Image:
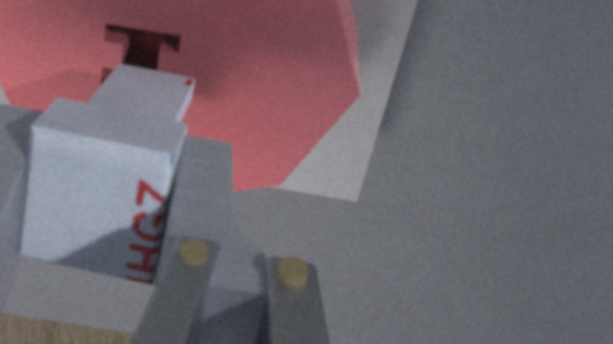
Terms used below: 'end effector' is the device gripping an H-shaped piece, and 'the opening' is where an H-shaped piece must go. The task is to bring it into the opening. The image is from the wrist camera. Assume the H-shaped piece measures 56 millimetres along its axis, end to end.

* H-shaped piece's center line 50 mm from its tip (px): [99, 195]
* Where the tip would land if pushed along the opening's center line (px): [161, 70]
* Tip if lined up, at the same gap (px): [129, 95]
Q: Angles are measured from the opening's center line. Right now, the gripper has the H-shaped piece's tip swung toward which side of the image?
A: Right
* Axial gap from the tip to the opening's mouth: 14 mm
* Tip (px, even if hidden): [152, 105]
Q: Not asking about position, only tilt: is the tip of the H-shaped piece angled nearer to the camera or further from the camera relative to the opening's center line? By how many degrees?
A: Further, 19°
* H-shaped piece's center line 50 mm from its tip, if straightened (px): [108, 275]
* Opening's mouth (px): [139, 60]
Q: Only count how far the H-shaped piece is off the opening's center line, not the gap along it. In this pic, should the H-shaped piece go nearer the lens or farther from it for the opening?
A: Nearer
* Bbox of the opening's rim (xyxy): [101, 24, 180, 95]
